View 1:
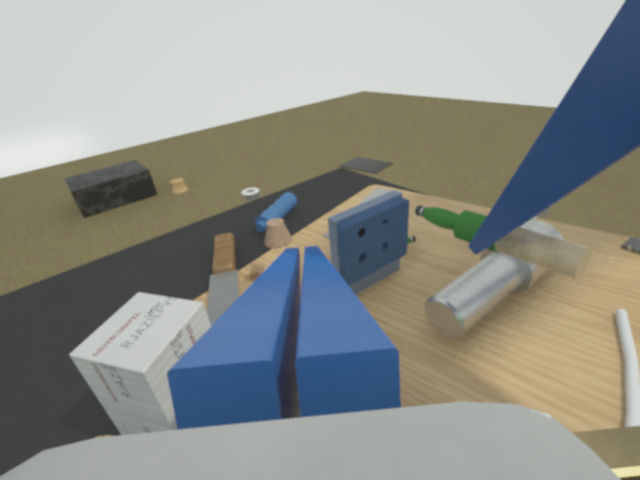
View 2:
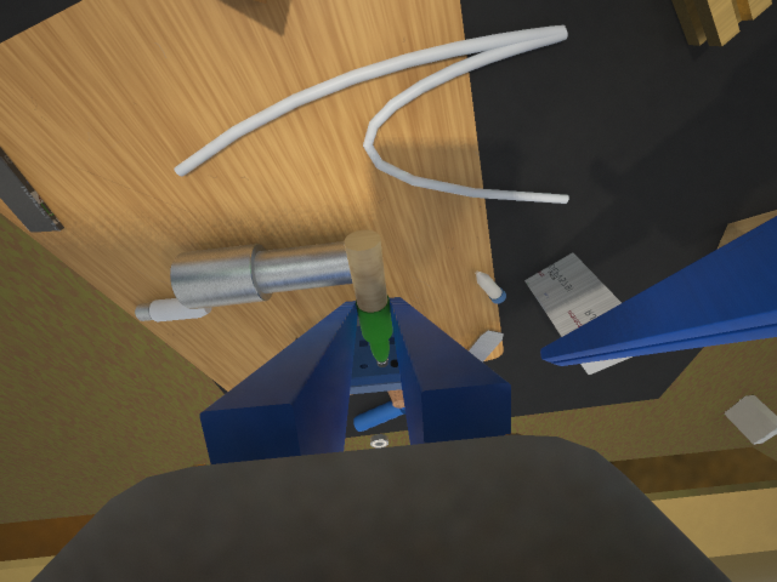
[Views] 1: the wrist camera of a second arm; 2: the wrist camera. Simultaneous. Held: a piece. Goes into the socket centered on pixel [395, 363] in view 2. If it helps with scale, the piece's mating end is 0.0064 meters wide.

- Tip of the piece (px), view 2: (382, 362)
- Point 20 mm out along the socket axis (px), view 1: (382, 243)
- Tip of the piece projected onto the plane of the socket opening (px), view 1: (370, 190)
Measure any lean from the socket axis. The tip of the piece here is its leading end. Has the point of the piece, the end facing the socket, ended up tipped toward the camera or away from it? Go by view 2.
Away from it
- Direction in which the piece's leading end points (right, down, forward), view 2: [0.08, 0.72, 0.68]
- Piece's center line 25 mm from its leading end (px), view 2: (378, 335)
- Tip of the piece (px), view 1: (418, 210)
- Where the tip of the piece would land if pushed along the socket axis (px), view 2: (386, 400)
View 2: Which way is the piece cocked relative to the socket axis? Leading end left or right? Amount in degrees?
2 degrees right
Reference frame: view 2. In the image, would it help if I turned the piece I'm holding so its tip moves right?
No
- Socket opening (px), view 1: (361, 232)
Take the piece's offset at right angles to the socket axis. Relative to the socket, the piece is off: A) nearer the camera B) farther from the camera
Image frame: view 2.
A
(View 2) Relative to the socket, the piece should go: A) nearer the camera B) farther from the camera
B
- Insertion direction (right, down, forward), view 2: [0.05, 0.76, 0.65]
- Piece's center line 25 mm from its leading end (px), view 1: (456, 222)
